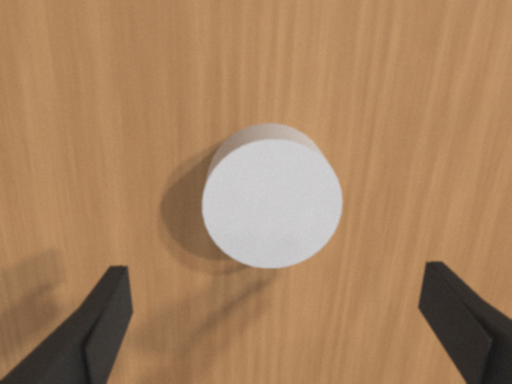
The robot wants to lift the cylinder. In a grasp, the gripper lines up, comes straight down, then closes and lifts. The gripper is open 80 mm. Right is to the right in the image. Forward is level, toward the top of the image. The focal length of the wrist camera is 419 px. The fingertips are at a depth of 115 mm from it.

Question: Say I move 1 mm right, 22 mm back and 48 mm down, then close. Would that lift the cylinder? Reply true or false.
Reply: false

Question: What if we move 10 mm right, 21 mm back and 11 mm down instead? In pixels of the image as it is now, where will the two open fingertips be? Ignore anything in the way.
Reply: (179, 324) and (430, 320)

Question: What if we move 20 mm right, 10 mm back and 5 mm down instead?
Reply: (207, 306) and (475, 302)
